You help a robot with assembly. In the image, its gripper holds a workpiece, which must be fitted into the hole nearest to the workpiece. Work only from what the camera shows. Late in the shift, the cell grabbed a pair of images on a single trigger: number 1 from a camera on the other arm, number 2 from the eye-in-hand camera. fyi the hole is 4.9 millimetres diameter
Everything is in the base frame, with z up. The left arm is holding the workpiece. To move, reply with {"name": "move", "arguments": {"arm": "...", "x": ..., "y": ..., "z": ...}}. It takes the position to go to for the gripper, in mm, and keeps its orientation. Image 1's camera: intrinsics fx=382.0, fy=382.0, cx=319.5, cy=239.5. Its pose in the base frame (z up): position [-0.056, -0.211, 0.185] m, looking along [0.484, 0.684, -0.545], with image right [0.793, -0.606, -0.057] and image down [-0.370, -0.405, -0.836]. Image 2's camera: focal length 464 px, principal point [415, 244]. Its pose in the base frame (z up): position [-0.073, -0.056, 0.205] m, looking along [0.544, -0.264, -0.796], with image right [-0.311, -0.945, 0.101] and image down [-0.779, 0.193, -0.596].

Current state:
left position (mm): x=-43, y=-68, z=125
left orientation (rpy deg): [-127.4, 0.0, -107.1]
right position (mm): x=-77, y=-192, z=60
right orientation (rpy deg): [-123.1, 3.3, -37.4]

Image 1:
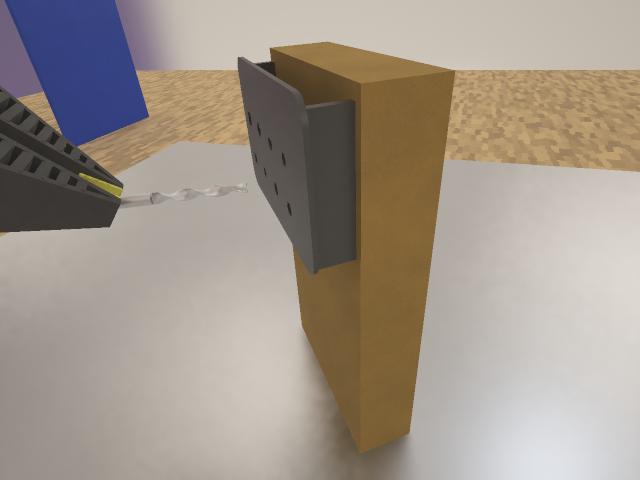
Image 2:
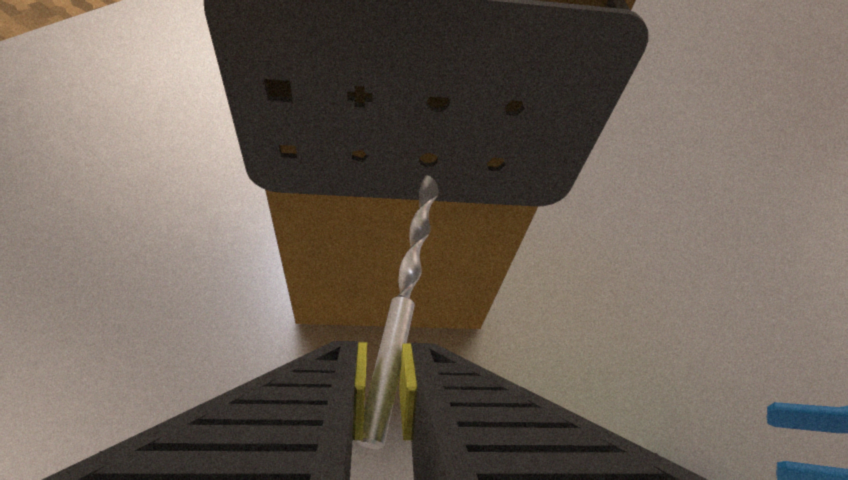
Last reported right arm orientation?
[-123.1, 3.3, -37.4]
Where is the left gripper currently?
x=-43, y=-68, z=125
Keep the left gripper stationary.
{"name": "move", "arguments": {"arm": "left", "x": -43, "y": -68, "z": 125}}
